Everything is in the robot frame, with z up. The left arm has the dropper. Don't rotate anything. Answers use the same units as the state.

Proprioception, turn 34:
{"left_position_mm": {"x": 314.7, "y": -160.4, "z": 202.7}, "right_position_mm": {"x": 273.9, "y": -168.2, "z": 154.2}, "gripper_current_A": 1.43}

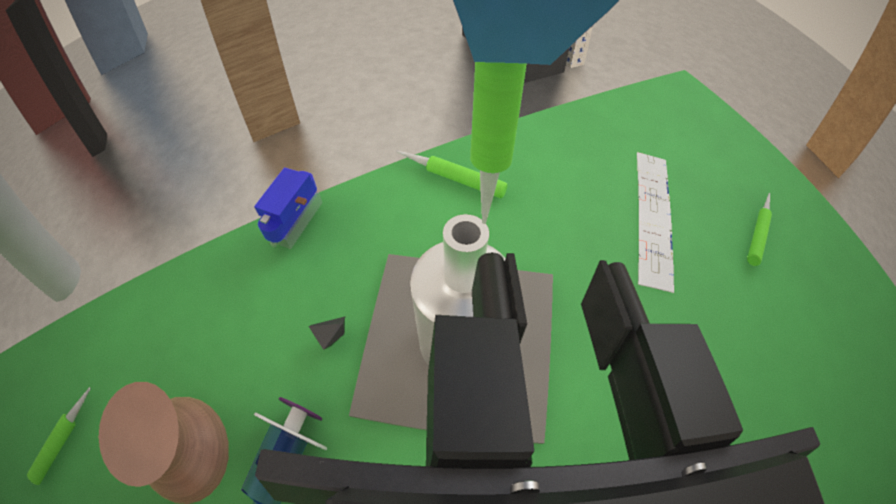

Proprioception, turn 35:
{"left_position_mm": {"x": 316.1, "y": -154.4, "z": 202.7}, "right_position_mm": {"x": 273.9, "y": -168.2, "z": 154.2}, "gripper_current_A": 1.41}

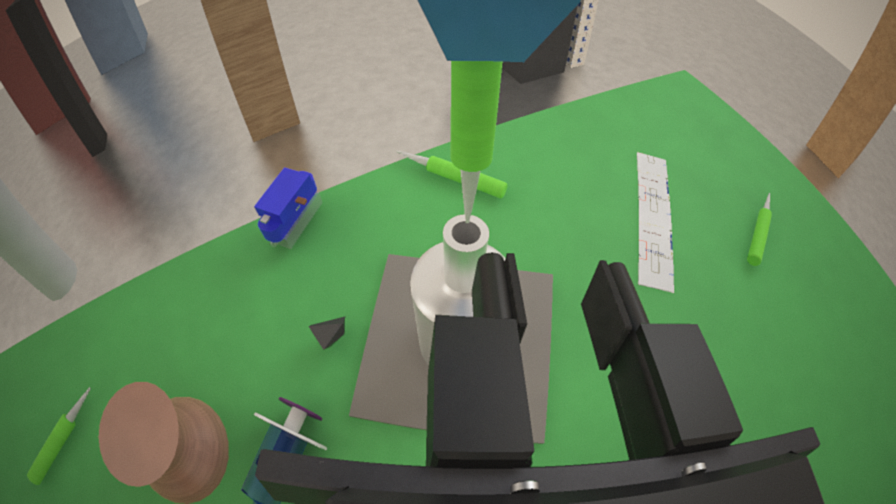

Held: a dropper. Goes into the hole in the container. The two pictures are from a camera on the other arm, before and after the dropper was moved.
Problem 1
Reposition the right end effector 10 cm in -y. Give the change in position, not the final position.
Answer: {"x": 0.0, "y": -100.0, "z": 0.0}
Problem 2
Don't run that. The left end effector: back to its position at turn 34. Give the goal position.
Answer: {"x": 314.7, "y": -160.4, "z": 202.7}
